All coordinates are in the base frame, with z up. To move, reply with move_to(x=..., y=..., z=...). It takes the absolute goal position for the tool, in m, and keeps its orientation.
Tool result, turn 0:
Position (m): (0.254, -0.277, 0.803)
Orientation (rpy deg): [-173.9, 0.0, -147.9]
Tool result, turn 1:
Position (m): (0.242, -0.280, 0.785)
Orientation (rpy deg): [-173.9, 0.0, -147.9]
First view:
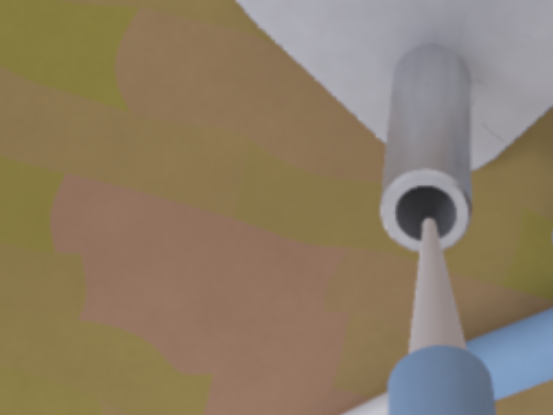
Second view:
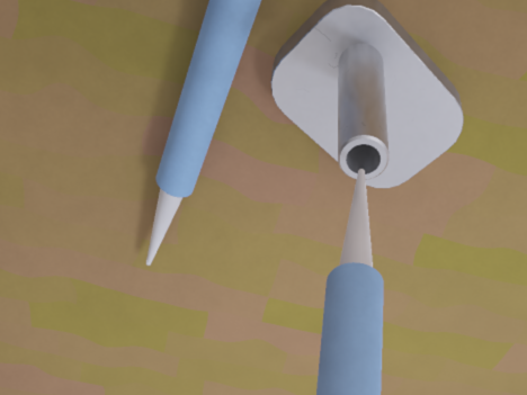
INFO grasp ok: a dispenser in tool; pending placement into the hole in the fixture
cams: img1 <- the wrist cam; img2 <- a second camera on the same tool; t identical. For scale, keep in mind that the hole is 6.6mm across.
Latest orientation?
[-173.9, 0.0, -147.9]
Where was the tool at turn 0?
(0.254, -0.277, 0.803)
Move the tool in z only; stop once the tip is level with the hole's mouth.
move_to(x=0.242, y=-0.280, z=0.782)
